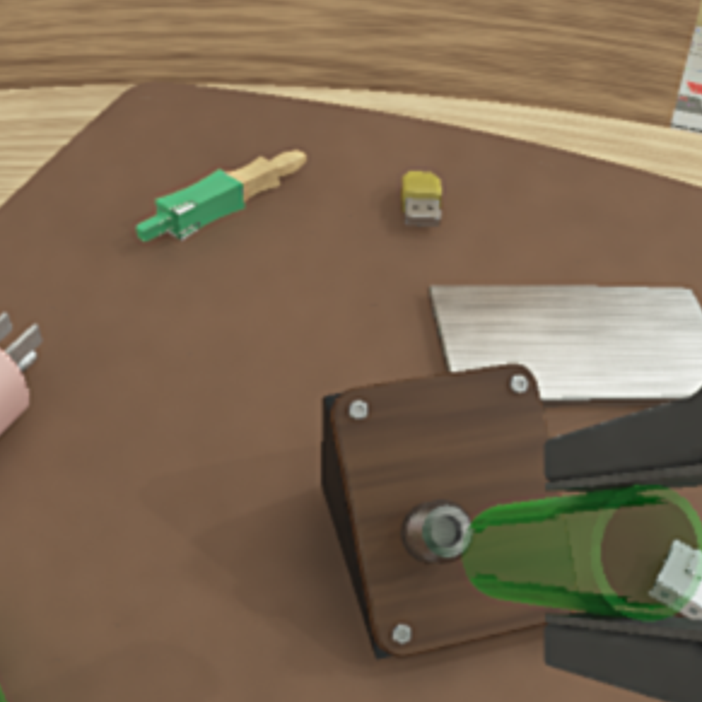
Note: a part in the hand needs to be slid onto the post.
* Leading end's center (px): (505, 552)
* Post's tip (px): (446, 531)
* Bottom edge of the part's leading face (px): (507, 599)
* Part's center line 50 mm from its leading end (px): (633, 552)
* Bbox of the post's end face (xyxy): [422, 505, 471, 556]
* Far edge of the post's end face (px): (471, 530)
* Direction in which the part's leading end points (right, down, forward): [-0.14, 0.00, 0.99]
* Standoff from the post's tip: 29.5 mm
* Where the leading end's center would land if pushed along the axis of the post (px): (459, 552)
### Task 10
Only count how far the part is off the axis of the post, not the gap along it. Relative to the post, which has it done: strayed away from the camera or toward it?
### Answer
away
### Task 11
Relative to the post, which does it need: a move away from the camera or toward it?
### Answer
toward
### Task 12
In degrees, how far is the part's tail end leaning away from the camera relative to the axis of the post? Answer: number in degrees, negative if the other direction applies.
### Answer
0.0
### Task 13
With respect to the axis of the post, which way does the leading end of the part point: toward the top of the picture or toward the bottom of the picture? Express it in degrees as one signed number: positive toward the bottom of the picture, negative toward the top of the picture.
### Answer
0.0
